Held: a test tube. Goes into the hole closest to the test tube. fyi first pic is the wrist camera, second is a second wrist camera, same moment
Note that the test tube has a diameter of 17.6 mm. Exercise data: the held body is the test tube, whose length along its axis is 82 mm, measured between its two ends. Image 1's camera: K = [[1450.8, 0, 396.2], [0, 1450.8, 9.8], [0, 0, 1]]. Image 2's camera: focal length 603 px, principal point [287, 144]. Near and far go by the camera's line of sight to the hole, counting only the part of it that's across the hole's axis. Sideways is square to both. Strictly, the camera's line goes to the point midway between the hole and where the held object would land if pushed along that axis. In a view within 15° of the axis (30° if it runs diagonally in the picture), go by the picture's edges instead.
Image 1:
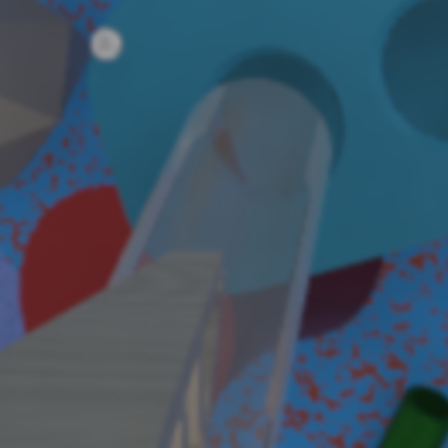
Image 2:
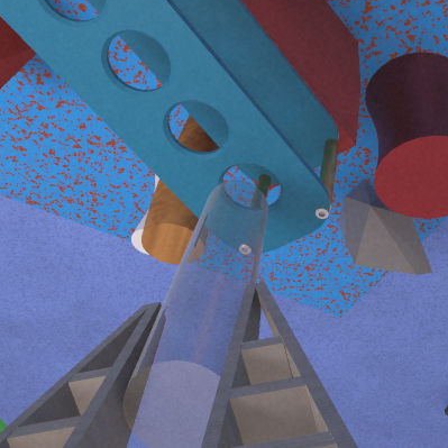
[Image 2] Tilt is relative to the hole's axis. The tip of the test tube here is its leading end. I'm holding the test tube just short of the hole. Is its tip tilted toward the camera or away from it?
Away from the camera.

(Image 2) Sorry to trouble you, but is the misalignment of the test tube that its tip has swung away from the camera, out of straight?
Yes

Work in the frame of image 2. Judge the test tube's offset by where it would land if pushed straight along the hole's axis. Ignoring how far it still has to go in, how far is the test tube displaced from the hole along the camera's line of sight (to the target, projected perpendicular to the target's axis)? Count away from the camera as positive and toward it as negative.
-3 mm

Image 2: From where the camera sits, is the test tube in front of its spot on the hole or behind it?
in front

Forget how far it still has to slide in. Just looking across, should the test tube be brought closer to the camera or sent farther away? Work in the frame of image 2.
farther away

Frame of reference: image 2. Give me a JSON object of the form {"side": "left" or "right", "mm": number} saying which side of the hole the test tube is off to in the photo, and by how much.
{"side": "left", "mm": 2}
